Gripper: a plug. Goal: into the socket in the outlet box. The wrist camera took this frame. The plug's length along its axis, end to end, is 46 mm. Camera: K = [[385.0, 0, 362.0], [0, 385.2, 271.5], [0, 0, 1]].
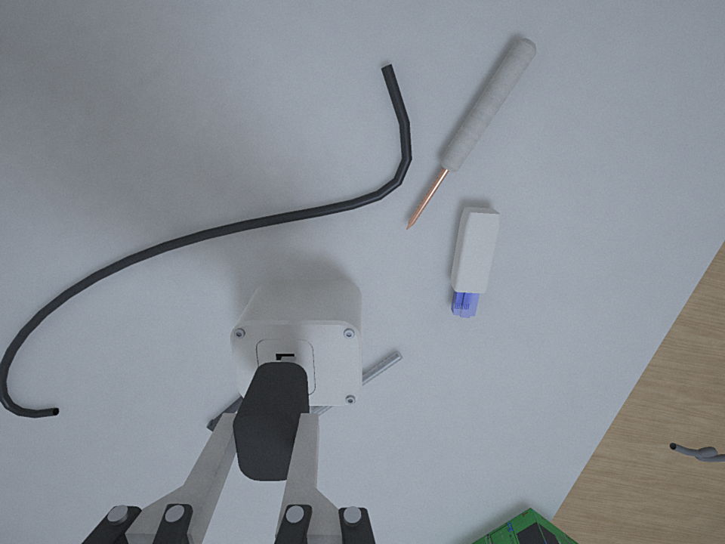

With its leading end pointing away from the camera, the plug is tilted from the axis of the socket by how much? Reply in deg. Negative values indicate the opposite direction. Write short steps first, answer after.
Leading end at x=290, y=369
30 mm back along its center line: x=276, y=415
If it were straight, that would be at x=276, y=418
The difference has a component of 2.8 px closer to the camera
At about 2.0 px/mm, that's 2.8 / 2.0 = 1.4 mm
Its tail end leans asin(1.4 / 30) = 3° that way, so its leading end points farther from the camera
Answer: +3

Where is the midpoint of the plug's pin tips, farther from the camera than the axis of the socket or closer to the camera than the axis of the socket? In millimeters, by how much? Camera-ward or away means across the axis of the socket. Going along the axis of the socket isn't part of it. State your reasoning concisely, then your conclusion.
Leading end at x=290, y=369, socket at x=286, y=368
Gap along the axis ≈ 1.5 mm
Pushed straight in, it lands at x=291, y=367
Its miss has a component of 2.0 px closer to the camera
Scale that way ≈ 1.78 px/mm
Offset = 2.0 / 1.78 = 1.1 mm
Answer: Closer, 1.1 mm

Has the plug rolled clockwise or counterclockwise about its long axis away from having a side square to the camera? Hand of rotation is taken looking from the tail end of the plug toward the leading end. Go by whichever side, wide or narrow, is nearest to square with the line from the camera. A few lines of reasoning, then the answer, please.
Across its leading end, its midline runs from x=283, y=369 to x=297, y=369
Square to the camera, that would run from x=283, y=367 to x=297, y=371
So it's rolled about 18° counterclockwise
Answer: Counterclockwise
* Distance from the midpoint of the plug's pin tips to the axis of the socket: 2.2 mm
